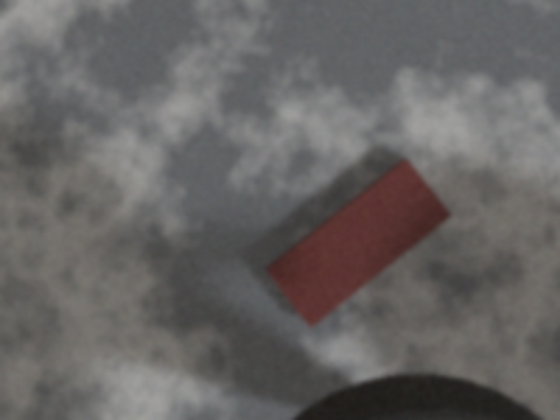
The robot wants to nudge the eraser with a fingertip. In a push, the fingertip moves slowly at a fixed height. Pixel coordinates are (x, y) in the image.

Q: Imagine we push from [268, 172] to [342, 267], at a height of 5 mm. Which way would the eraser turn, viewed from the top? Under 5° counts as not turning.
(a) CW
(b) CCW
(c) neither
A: b
